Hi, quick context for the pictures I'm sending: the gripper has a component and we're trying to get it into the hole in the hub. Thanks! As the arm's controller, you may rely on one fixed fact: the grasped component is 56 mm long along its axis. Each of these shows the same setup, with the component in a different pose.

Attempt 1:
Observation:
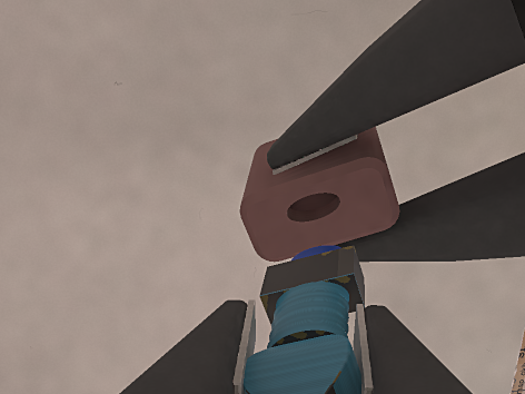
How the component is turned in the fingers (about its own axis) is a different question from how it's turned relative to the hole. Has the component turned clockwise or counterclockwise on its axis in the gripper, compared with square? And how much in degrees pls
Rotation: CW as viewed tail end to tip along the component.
counterclockwise, 19°
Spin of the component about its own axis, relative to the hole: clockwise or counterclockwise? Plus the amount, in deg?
clockwise, 1°
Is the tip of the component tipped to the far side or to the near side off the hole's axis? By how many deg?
0°
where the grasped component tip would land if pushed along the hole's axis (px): (317, 212)

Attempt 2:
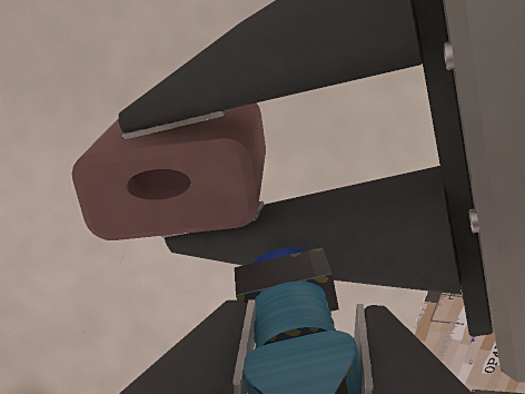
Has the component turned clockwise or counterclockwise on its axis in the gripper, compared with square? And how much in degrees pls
counterclockwise, 12°
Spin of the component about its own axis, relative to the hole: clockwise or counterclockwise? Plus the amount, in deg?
counterclockwise, 5°
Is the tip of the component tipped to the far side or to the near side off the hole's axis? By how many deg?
far side, 2°
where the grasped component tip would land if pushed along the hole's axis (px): (279, 250)

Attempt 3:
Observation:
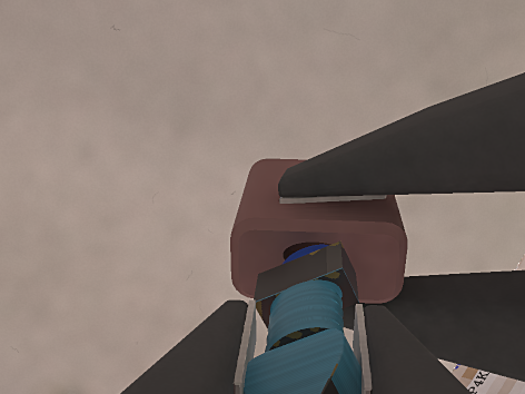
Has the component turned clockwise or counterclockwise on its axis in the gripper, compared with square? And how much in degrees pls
counterclockwise, 26°
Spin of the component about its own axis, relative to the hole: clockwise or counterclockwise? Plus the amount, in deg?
counterclockwise, 26°
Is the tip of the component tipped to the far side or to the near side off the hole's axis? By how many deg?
0°
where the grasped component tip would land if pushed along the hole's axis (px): (307, 256)

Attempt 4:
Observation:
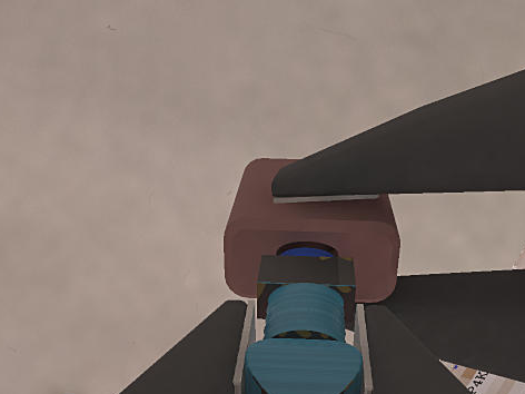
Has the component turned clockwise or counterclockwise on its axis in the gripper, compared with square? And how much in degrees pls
0°
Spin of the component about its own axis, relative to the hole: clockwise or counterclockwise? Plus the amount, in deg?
0°
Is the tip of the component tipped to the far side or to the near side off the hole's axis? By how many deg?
0°
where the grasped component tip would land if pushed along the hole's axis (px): (307, 255)

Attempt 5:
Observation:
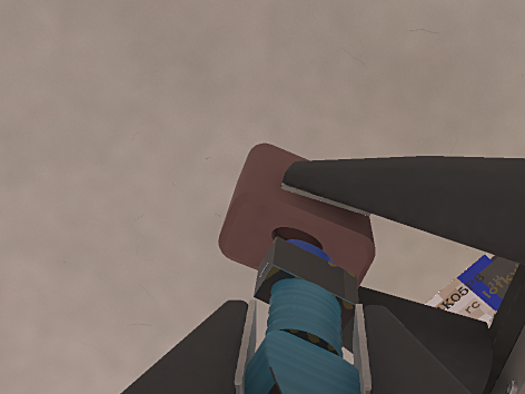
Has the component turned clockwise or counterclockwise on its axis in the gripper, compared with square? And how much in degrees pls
clockwise, 27°
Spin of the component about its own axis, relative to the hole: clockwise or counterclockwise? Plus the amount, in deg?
clockwise, 5°
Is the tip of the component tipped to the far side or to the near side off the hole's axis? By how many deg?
near side, 2°
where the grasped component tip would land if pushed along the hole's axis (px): (309, 215)

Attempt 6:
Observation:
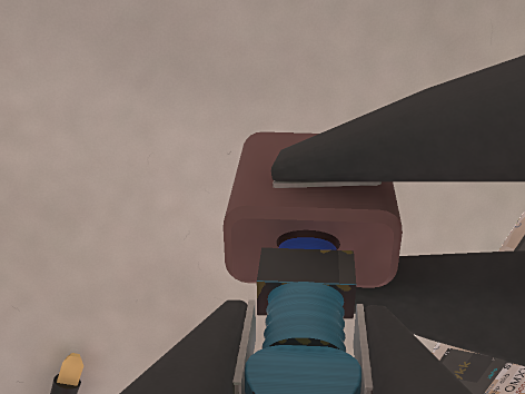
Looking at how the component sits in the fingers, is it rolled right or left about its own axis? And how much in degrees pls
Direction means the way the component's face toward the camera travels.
0°
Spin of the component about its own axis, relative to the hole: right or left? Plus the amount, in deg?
0°
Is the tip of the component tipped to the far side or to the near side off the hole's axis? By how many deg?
0°
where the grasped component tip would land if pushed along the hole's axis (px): (307, 243)

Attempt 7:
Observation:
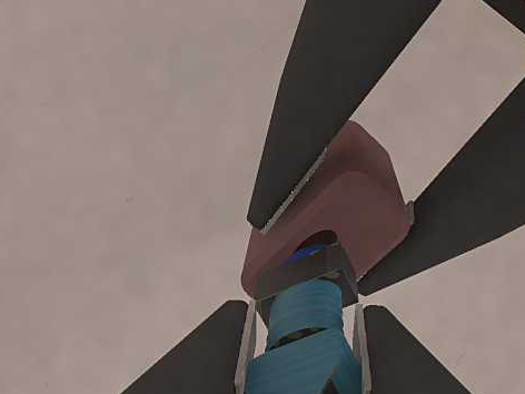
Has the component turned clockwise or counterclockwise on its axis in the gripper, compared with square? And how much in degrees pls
counterclockwise, 27°
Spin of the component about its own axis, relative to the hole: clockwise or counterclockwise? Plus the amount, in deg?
clockwise, 22°
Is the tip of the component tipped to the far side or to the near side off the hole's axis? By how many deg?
0°
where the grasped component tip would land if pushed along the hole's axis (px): (307, 257)

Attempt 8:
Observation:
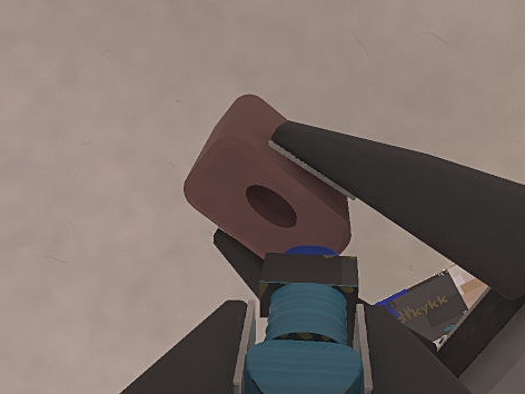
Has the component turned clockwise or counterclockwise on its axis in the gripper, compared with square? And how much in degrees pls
0°
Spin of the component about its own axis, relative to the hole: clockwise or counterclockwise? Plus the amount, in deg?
counterclockwise, 38°
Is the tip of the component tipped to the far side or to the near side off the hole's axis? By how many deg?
near side, 2°
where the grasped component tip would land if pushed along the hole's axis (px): (312, 236)
